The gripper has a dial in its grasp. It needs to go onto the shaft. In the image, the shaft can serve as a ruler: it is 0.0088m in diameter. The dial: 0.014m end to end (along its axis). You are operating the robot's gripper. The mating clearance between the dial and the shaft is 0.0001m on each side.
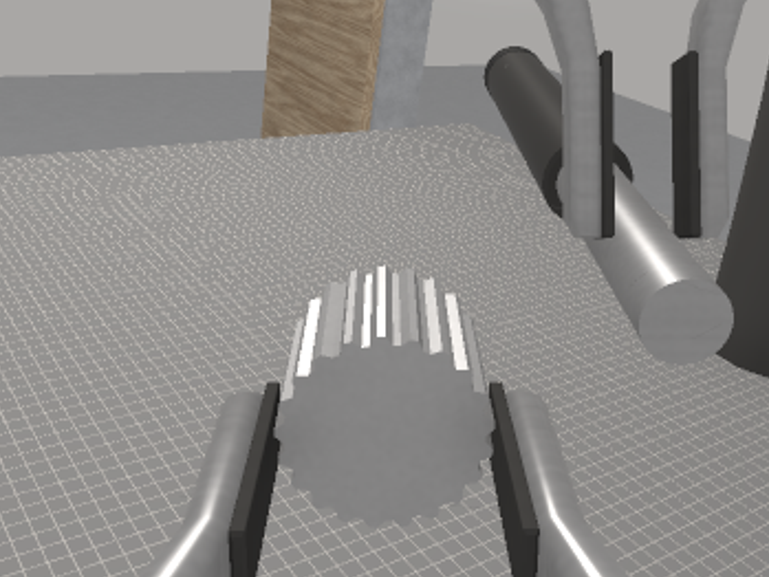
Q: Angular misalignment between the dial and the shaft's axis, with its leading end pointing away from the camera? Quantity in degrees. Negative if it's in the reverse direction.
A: 0

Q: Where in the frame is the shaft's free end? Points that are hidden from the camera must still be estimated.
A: (686, 322)

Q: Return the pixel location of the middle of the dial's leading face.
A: (385, 352)

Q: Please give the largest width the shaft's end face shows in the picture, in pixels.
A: 97 px

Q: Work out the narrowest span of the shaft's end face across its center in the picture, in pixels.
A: 83 px

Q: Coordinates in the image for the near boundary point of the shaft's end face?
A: (674, 281)

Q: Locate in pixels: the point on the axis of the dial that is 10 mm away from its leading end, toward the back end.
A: (385, 409)

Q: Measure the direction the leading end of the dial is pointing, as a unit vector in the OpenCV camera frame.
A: [-0.02, -0.32, 0.95]

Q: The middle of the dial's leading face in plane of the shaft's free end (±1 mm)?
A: yes

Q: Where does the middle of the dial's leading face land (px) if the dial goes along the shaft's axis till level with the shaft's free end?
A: (385, 351)
